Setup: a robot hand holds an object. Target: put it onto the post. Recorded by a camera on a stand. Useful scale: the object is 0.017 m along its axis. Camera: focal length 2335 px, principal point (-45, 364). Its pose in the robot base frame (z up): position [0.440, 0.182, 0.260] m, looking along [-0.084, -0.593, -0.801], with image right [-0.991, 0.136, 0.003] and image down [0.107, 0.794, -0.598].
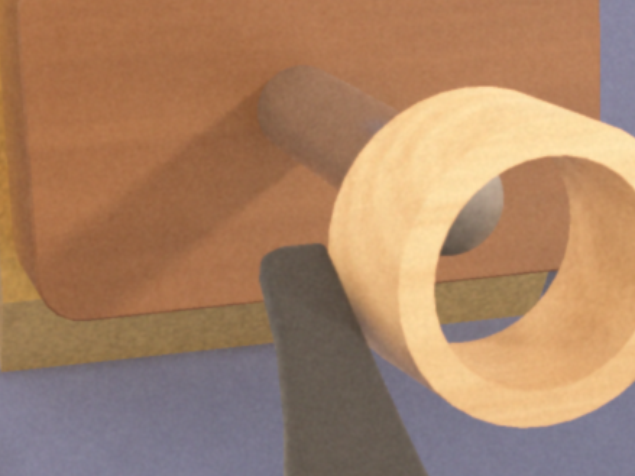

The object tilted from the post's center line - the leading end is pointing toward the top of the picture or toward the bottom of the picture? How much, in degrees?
1 degree up

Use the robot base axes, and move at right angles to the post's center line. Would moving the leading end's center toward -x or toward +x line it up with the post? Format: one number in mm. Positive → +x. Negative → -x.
0.1

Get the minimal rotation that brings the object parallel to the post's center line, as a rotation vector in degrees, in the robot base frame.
[2, 4, -6]

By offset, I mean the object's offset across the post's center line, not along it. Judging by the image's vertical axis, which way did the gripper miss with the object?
Down

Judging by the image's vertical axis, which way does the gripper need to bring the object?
Up

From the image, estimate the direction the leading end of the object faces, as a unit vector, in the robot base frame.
[0.12, -0.80, -0.58]

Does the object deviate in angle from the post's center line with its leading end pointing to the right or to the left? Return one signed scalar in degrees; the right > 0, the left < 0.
-7

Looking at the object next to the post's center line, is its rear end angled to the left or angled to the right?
right
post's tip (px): (450, 202)
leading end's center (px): (466, 233)
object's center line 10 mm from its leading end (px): (513, 257)
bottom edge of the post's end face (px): (447, 256)
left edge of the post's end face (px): (396, 203)
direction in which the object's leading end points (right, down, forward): [-0.23, -0.28, 0.93]
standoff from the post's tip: 4.7 mm
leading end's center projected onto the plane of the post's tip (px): (451, 223)
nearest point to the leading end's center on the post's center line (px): (465, 212)
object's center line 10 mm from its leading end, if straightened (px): (500, 256)
